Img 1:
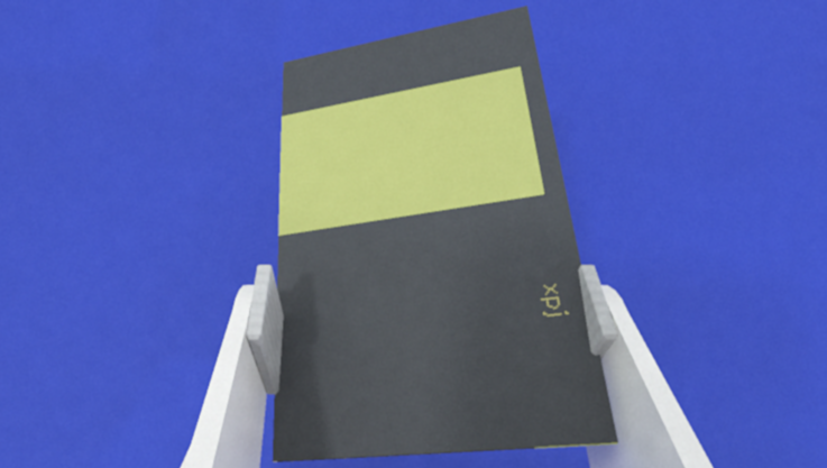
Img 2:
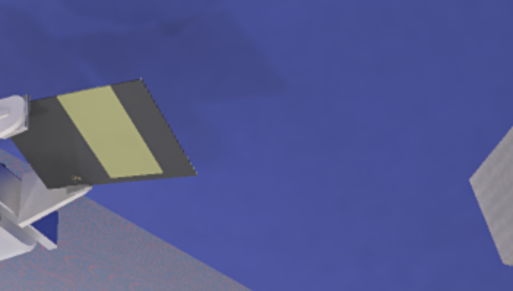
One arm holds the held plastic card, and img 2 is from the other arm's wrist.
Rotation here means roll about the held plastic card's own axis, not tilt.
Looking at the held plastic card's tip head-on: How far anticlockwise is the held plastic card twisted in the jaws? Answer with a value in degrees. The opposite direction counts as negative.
-14.5

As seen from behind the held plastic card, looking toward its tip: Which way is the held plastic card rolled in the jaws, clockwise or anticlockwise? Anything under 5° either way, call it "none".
Anticlockwise

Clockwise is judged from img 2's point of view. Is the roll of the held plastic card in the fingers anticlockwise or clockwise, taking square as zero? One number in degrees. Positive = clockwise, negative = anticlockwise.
14.5

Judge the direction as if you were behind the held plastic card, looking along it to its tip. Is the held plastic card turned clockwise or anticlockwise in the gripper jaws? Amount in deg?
14.5° anticlockwise

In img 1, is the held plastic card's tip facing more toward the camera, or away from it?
Away
